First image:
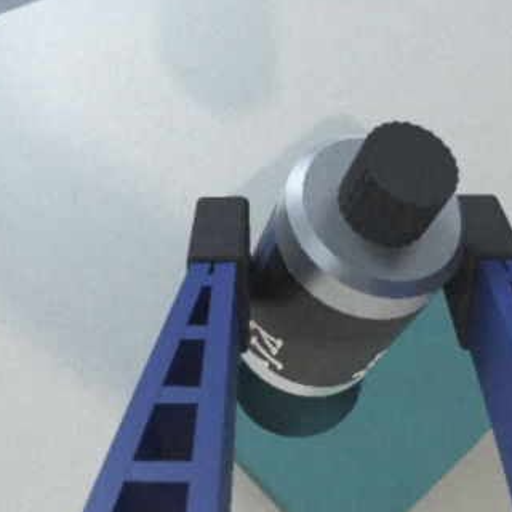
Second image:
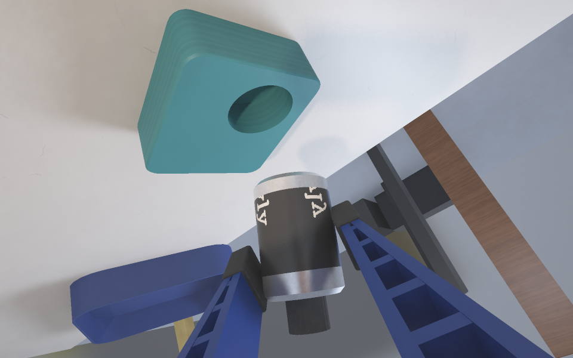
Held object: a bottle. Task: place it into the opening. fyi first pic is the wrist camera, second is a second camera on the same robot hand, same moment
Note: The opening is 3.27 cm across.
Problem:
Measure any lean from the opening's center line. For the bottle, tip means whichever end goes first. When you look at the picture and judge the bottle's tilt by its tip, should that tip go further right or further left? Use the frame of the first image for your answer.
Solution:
The tip should go further right.
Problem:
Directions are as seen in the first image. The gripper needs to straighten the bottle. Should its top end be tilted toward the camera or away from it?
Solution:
toward
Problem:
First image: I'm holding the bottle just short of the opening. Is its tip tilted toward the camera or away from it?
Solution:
Toward the camera.
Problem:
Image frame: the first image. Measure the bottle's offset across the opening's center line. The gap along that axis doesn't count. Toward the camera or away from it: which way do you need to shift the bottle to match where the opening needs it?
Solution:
Away
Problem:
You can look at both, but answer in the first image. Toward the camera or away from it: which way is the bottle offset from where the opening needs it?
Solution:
Toward
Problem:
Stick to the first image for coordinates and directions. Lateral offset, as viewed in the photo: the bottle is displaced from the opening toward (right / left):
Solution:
Right
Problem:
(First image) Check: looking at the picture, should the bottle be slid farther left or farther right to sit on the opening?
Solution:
Farther left
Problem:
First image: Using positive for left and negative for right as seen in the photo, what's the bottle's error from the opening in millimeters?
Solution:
-0.7 mm
